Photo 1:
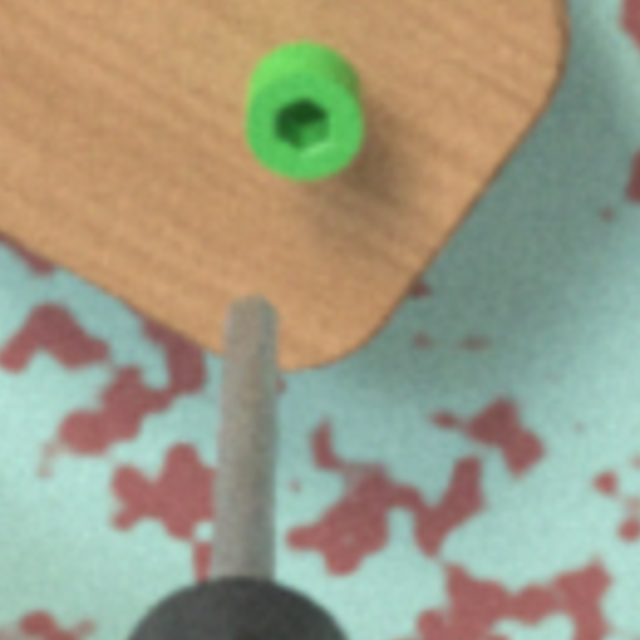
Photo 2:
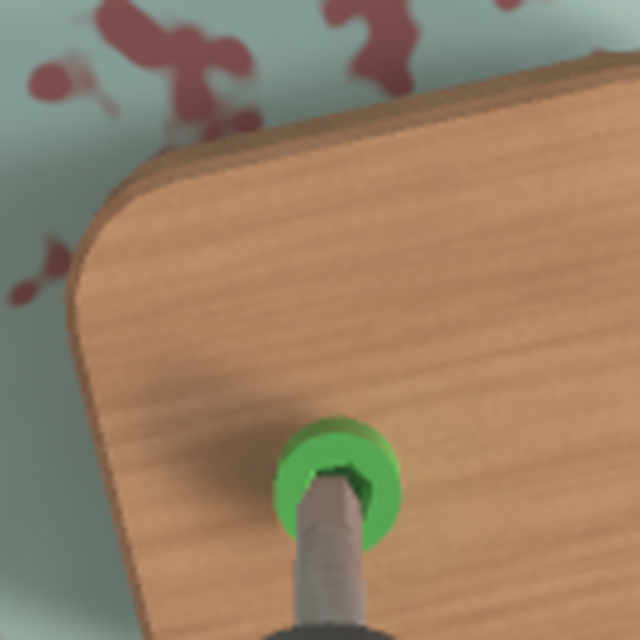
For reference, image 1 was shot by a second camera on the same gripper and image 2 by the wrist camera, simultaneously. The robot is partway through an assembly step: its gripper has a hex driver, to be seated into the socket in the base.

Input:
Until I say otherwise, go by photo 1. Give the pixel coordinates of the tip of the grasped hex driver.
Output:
(251, 316)
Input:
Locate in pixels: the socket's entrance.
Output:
(303, 127)
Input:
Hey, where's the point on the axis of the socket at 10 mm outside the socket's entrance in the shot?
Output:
(299, 188)
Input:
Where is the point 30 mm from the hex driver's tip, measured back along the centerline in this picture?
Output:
(243, 542)
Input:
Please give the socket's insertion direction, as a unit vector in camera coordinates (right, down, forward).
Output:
[0.02, -0.46, 0.89]
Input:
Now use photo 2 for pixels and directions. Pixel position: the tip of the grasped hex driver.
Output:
(329, 504)
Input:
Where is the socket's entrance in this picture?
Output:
(337, 495)
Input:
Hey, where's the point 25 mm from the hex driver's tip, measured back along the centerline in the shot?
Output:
(329, 630)
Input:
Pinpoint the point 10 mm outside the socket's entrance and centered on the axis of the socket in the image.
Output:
(337, 530)
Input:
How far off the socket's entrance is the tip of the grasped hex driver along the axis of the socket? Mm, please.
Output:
22.3 mm
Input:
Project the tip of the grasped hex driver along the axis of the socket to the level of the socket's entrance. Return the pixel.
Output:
(331, 428)
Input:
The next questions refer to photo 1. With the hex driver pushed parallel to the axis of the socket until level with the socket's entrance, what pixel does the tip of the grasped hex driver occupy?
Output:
(263, 170)
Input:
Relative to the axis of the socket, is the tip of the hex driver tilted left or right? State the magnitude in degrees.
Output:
left, 1 degree
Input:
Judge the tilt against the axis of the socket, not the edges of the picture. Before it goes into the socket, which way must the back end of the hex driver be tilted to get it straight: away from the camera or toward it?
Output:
The back end must be tilted 2° away from the camera.
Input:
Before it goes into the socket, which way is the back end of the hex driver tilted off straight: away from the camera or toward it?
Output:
The back end is tilted 2° toward the camera.
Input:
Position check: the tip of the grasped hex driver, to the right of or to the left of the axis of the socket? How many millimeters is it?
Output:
left, 2.7 mm
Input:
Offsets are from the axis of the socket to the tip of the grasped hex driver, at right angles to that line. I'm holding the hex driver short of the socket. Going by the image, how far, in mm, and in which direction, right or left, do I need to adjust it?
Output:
2.7 mm, right
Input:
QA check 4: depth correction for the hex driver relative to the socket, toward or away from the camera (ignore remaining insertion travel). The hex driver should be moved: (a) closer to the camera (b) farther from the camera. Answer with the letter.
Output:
a
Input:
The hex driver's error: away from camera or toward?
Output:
Away from the camera.
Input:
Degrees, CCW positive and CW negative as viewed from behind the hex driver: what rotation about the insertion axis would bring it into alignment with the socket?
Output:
13°
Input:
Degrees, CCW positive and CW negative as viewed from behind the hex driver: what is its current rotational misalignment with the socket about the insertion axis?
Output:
-13°
